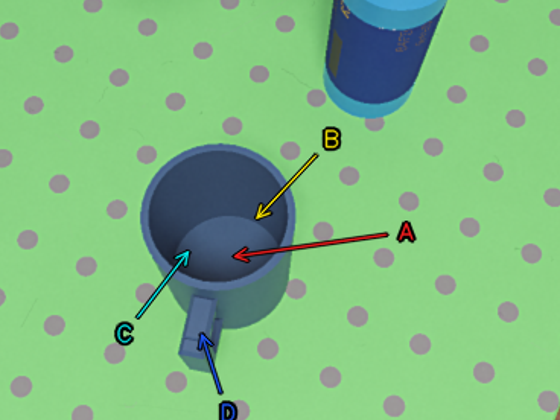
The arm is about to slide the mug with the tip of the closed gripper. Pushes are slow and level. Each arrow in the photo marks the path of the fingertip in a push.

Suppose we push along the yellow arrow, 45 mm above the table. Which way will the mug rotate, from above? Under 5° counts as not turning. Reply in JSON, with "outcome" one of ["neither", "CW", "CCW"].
{"outcome": "neither"}
